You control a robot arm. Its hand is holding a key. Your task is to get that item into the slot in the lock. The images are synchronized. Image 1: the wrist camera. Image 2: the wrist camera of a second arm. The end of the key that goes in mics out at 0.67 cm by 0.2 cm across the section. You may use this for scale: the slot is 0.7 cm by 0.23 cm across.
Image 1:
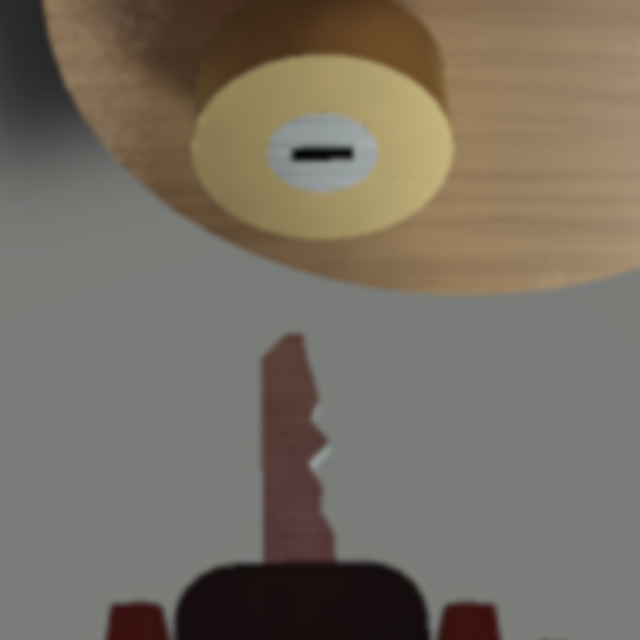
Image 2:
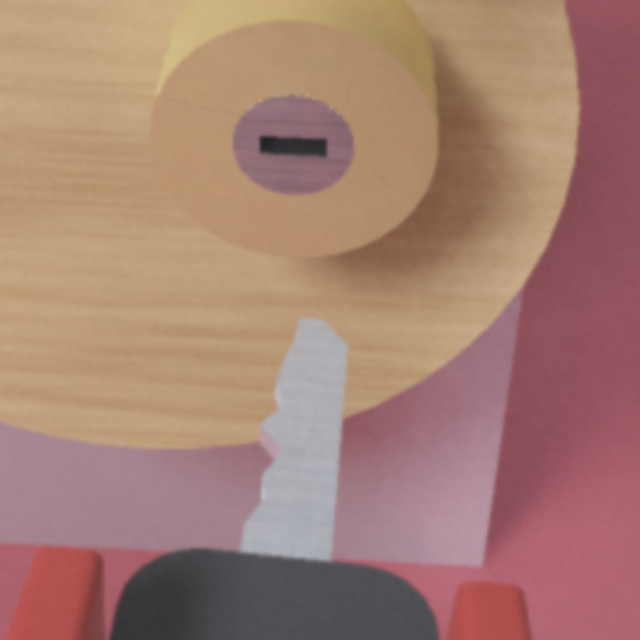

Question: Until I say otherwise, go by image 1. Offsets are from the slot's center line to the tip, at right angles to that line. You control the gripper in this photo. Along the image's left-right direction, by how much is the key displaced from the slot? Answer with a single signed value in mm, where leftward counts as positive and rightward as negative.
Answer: +3.2 mm
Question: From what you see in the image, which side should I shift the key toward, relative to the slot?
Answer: The right
